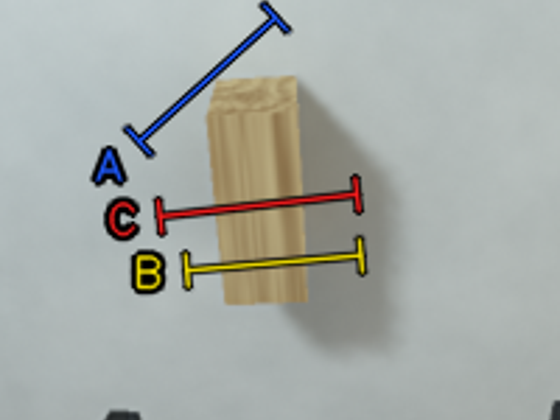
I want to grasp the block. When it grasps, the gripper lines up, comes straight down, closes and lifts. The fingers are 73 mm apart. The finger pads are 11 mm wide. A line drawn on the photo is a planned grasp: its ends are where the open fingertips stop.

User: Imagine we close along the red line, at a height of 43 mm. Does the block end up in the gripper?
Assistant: Yes.
